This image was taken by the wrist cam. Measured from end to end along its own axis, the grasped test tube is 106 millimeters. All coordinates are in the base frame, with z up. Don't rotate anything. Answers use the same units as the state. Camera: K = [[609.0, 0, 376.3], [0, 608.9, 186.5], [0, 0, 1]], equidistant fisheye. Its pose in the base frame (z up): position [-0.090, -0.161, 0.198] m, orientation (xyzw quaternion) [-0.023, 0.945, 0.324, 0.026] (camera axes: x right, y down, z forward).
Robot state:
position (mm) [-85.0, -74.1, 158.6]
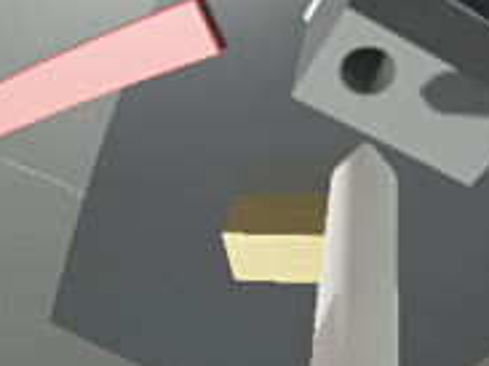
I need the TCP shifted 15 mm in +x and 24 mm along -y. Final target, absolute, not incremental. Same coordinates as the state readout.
[-70.0, -98.1, 158.6]

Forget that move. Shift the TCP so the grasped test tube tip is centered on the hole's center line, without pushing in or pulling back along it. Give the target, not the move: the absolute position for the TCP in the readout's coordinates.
[-85.1, -79.0, 158.8]
